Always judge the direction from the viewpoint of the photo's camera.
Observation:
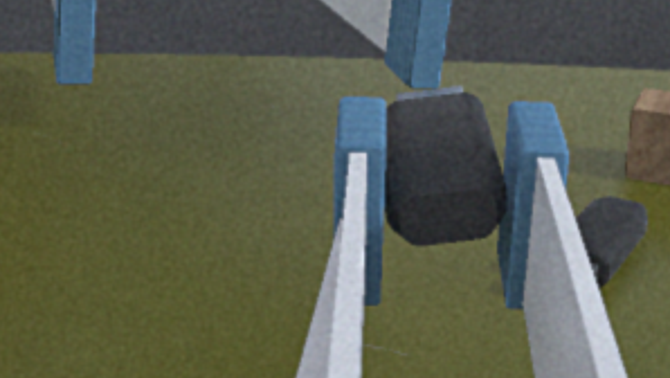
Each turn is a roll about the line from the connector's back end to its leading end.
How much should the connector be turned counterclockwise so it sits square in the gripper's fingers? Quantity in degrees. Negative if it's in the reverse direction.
-9
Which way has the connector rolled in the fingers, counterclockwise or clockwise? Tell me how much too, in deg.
counterclockwise, 9°
